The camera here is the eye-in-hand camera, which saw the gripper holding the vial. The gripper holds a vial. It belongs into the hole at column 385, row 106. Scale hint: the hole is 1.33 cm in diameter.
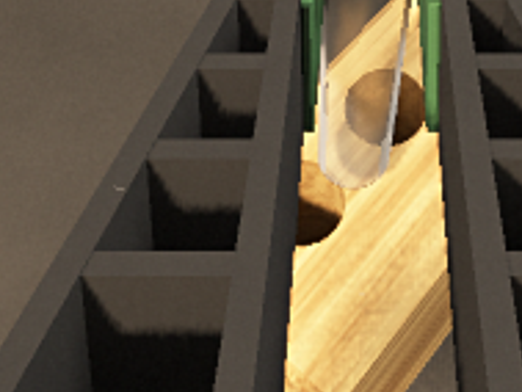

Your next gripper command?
Tilt the vial's top 4.7 degrees left, pivoting on its tip. Move the vial 5.7 mm right and 10.0 mm away from the camera. Then slide it straight in.
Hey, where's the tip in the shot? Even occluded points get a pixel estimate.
(353, 156)
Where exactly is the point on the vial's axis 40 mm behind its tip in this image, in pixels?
(364, 24)
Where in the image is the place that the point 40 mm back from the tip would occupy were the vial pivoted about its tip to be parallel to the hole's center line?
(338, 23)
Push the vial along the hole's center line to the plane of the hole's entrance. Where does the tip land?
(354, 170)
